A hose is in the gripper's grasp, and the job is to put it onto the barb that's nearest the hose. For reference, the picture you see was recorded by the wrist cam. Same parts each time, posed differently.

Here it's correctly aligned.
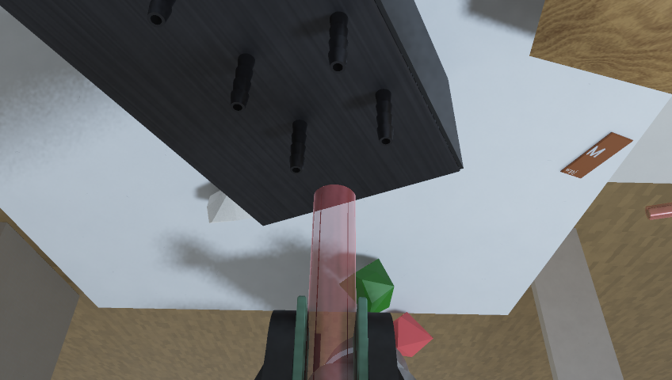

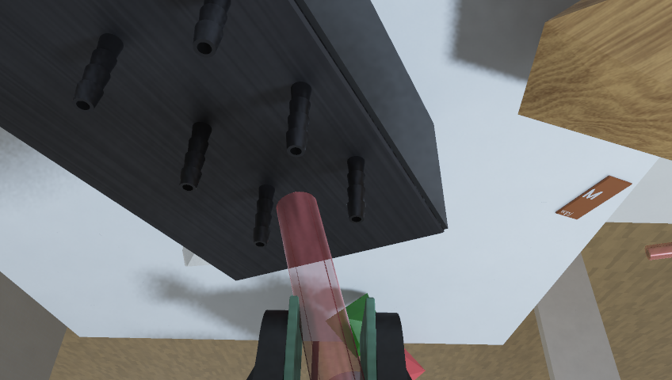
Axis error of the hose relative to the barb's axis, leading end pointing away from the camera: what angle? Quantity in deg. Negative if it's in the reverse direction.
7.6
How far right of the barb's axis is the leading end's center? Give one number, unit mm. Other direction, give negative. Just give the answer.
1.1
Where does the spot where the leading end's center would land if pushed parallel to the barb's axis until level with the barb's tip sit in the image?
[300, 154]

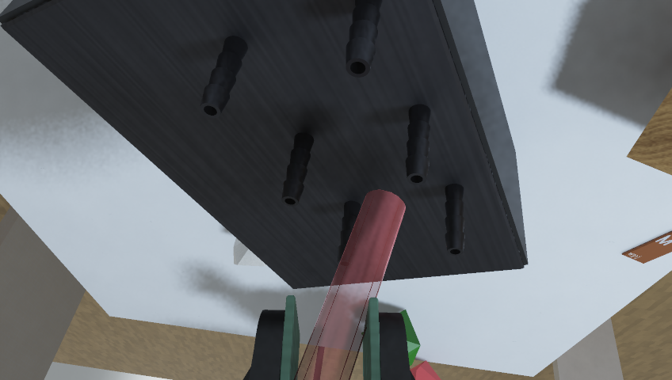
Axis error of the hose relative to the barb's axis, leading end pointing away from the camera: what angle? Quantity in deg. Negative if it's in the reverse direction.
1.1
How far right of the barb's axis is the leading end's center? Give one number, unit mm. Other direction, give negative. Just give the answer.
-6.5
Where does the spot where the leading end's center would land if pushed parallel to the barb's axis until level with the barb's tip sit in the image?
[387, 175]

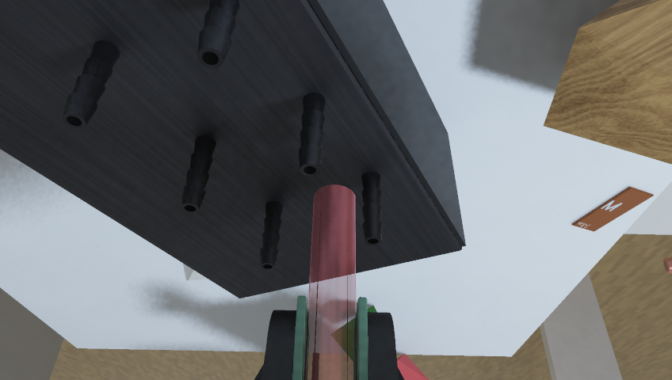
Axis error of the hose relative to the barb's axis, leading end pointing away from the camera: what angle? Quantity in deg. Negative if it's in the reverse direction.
0.0
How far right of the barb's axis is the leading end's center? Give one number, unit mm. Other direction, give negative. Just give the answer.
5.6
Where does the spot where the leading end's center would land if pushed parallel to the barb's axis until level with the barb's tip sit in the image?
[335, 183]

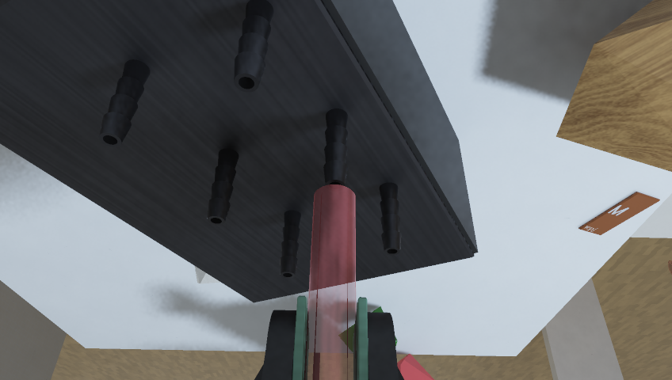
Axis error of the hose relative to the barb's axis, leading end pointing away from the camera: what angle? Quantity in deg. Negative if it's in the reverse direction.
0.0
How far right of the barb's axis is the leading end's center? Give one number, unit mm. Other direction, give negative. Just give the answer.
0.0
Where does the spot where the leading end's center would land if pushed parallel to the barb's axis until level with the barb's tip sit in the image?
[334, 185]

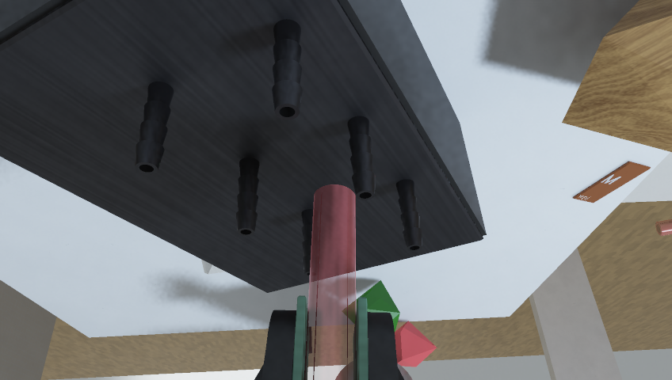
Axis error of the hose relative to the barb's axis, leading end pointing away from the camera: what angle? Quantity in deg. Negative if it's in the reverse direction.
4.3
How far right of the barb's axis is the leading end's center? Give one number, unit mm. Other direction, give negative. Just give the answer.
-6.8
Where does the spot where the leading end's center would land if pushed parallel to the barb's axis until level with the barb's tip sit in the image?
[334, 187]

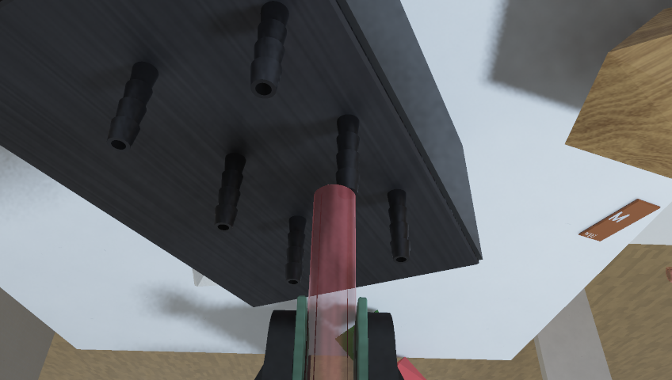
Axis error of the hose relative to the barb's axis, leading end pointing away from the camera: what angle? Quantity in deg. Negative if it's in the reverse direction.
0.0
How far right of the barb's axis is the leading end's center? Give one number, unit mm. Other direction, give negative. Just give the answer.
-2.8
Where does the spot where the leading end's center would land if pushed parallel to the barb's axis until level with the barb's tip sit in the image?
[334, 195]

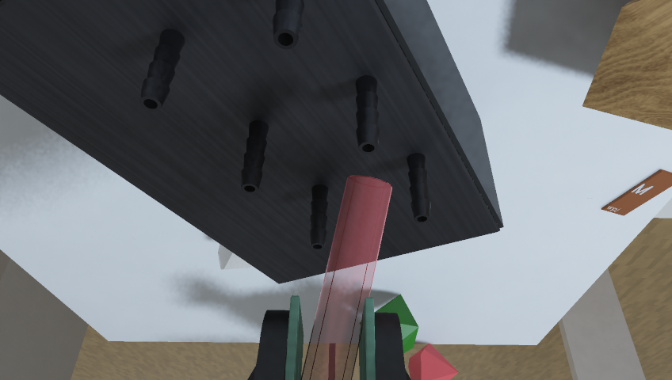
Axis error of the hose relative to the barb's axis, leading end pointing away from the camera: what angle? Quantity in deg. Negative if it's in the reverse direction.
-23.4
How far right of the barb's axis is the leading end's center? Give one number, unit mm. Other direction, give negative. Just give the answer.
0.2
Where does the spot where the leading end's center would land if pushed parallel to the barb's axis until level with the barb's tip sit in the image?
[368, 127]
